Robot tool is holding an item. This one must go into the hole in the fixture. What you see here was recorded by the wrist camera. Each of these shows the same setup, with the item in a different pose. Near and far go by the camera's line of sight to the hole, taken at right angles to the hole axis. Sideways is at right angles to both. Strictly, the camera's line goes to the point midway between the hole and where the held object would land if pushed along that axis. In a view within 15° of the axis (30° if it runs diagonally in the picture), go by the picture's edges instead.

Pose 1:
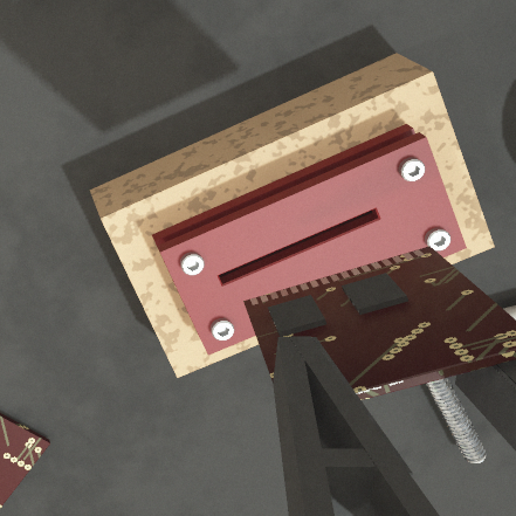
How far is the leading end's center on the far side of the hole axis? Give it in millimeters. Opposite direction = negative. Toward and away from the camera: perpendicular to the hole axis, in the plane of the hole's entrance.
-6.4
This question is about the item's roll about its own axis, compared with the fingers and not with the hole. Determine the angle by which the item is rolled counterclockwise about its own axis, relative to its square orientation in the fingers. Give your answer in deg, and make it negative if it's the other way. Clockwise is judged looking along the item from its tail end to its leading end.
+21
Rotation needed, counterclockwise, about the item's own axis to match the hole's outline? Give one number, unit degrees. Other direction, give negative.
+4
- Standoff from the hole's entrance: 26.2 mm

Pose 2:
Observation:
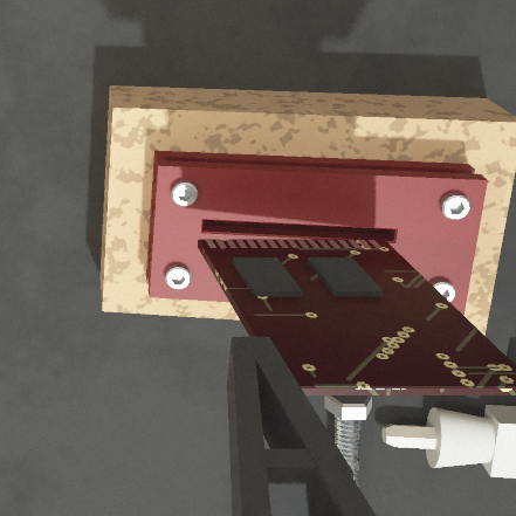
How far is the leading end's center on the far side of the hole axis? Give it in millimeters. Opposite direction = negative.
-1.5
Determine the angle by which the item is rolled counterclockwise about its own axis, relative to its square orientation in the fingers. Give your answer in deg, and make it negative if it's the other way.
0
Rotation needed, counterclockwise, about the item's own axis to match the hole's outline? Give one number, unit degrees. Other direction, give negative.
0
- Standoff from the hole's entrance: 6.1 mm

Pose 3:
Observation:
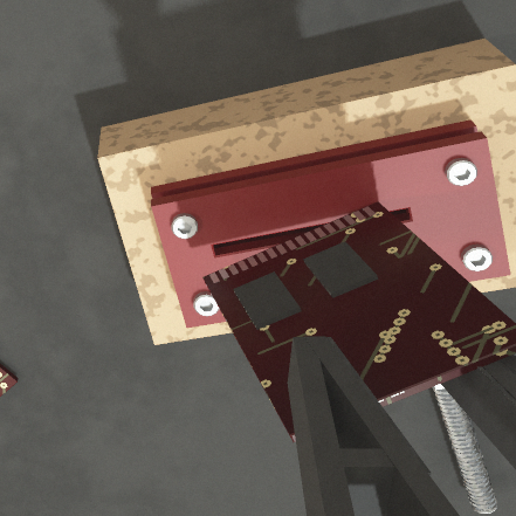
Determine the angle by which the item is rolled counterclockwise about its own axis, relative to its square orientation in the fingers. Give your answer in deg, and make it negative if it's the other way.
+26
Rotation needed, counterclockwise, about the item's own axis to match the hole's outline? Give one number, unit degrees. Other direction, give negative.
-8
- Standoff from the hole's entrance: 3.9 mm

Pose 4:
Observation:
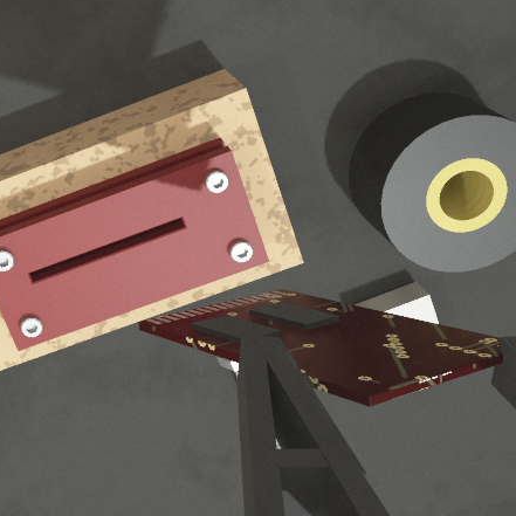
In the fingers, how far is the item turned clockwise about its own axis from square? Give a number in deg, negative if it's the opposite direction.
-4
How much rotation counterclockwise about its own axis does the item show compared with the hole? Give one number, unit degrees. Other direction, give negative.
-22
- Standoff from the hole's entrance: 35.8 mm

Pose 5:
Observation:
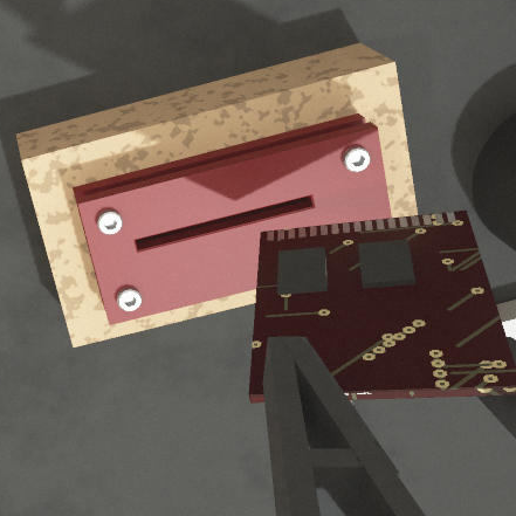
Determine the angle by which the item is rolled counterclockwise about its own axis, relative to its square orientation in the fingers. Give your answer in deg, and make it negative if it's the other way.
+19
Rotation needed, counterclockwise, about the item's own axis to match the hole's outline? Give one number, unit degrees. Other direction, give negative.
-2
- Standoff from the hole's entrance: 15.5 mm

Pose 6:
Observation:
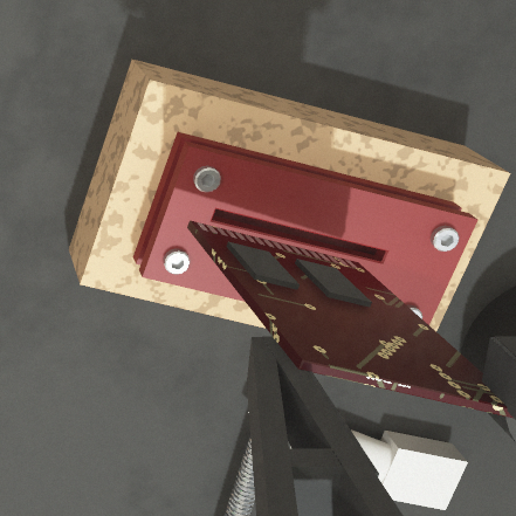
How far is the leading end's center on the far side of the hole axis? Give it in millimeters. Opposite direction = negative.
-6.8
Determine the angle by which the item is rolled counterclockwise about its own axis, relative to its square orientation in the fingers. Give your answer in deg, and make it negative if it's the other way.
-16
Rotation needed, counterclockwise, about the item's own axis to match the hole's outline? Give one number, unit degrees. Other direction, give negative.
+1
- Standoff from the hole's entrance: 7.4 mm

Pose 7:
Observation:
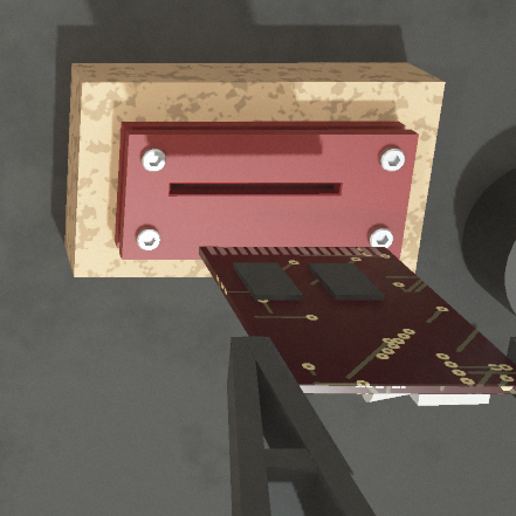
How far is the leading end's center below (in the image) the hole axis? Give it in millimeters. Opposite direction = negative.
+3.6
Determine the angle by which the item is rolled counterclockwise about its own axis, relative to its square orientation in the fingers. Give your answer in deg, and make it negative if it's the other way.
0
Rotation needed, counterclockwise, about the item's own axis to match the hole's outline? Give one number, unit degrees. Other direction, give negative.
0
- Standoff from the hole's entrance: 23.1 mm

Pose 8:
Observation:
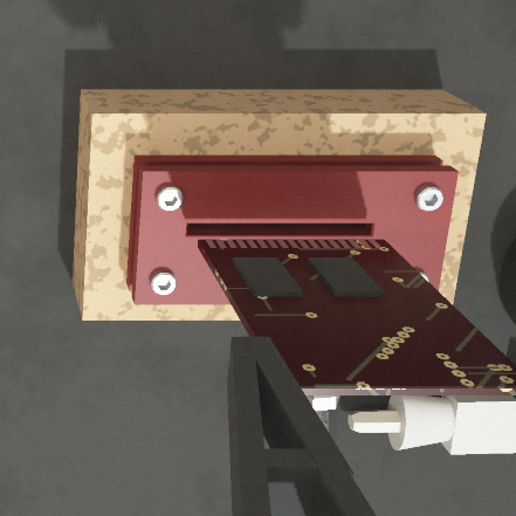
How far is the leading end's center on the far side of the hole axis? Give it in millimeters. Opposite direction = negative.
0.0
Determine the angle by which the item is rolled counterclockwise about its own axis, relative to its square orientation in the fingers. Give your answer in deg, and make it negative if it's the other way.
0
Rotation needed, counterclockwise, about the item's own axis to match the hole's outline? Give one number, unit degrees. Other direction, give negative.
0
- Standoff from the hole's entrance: 6.0 mm
